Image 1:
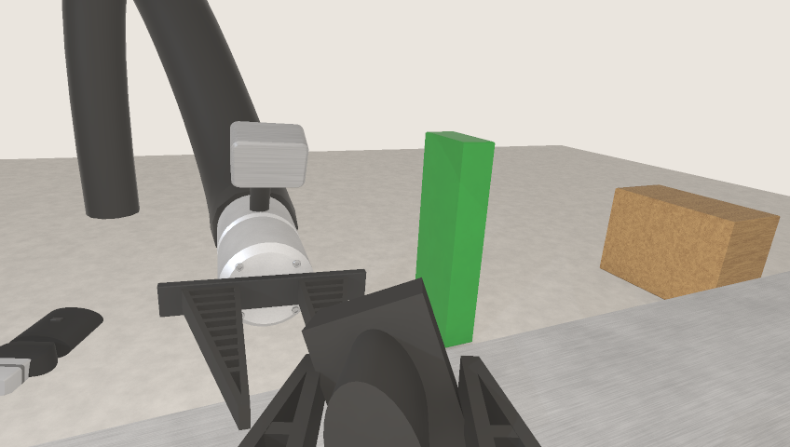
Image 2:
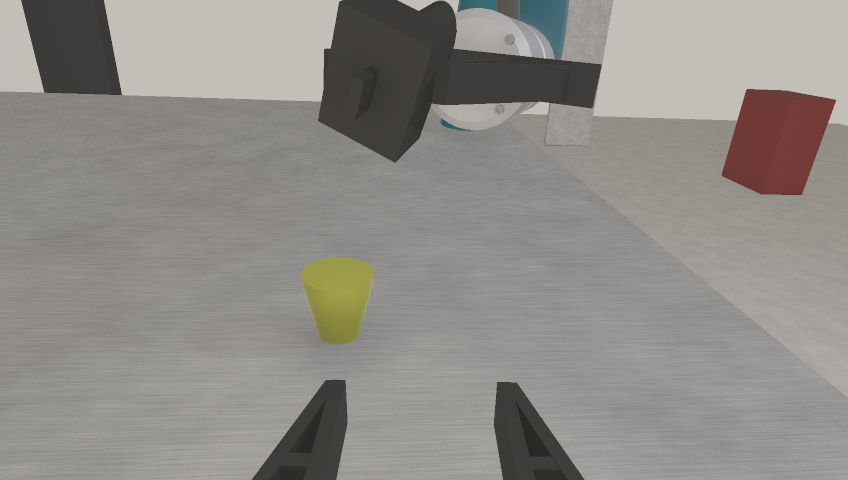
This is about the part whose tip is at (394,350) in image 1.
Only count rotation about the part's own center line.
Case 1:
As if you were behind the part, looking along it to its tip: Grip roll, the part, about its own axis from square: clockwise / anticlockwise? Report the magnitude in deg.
anticlockwise, 19°
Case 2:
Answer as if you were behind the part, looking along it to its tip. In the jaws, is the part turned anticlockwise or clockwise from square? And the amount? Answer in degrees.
anticlockwise, 19°
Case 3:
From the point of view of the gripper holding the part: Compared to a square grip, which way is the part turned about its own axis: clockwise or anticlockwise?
anticlockwise
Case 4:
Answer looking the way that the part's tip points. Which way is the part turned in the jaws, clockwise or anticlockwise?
anticlockwise
